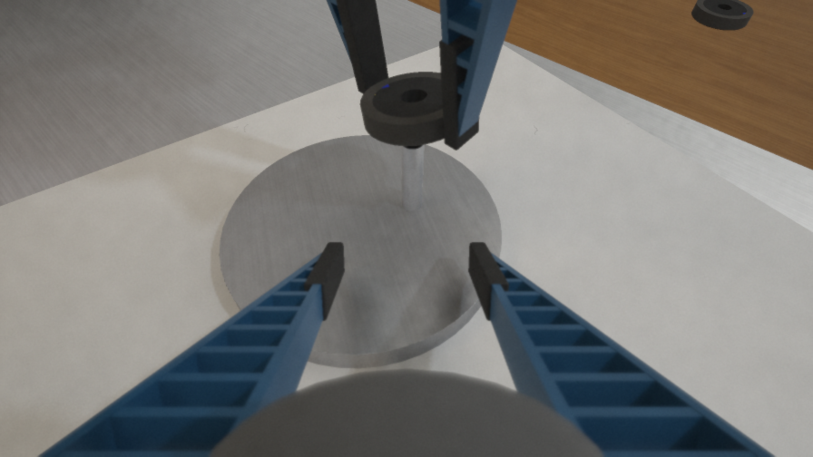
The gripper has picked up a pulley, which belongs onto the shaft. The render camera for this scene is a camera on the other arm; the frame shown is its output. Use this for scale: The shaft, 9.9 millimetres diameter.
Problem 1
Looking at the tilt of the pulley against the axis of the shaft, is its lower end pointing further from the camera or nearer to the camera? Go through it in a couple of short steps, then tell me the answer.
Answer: Lower end at [415, 117]
10 mm back along its center line: [413, 94]
If it were straight, that would be at [416, 96]
The difference has a component of 1.7 px further from the camera
At about 1.5 px/mm, that's 1.7 / 1.5 = 1.1 mm
Its upper end leans asin(1.1 / 10) = 6° that way, so its lower end points nearer to the camera
Answer: Nearer
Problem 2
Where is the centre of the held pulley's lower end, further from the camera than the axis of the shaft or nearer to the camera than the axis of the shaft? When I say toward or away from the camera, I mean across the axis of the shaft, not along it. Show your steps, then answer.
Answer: Lower end at [415, 117], shaft at [412, 141]
Gap along the axis ≈ 11.0 mm
Pushed straight on, it lands at [415, 139]
Its miss has a component of 2.2 px further from the camera
Scale that way ≈ 1.53 px/mm
Offset = 2.2 / 1.53 = 1.4 mm
Answer: Further
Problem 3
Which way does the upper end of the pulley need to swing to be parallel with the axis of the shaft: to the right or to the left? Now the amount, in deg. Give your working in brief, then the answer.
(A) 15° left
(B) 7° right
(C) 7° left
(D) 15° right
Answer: Lower end at [415, 117]
10 mm back along its center line: [413, 94]
If it were straight, that would be at [416, 96]
The difference has a component of 3.0 px to the left
At about 2.59 px/mm, that's 3.0 / 2.59 = 1.2 mm
Its upper end leans asin(1.2 / 10) = 7° that way, so its lower end points to the right
Answer: B
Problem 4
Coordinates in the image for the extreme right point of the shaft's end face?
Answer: [424, 141]
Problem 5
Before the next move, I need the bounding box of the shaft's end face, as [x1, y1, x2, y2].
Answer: [400, 134, 424, 149]
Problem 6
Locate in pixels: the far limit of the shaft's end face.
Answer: [412, 134]
